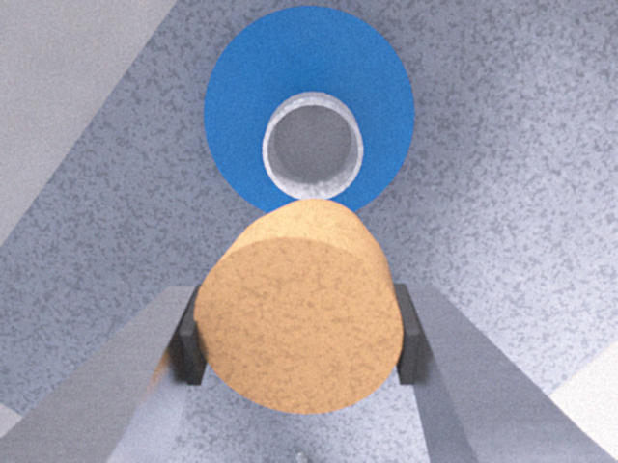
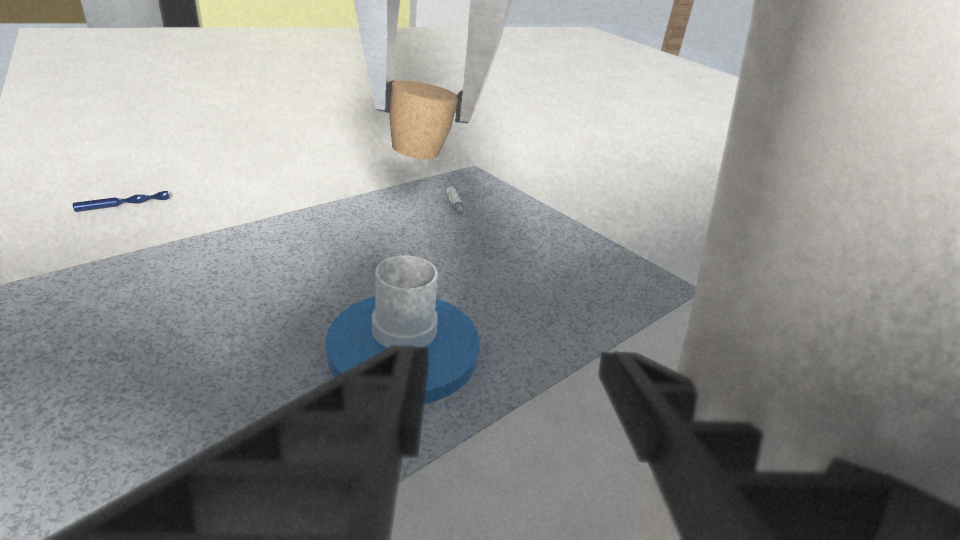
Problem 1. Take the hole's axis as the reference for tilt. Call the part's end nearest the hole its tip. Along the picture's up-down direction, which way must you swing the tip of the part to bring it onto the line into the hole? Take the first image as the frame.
Downward
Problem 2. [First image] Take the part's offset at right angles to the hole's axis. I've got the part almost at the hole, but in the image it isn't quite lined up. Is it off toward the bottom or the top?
bottom
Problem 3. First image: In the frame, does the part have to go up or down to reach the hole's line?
It has to go up in the frame.
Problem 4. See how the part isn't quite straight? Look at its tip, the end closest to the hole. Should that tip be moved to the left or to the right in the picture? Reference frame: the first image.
Left
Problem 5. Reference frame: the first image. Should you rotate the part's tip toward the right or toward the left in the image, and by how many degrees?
Toward the left, 6°
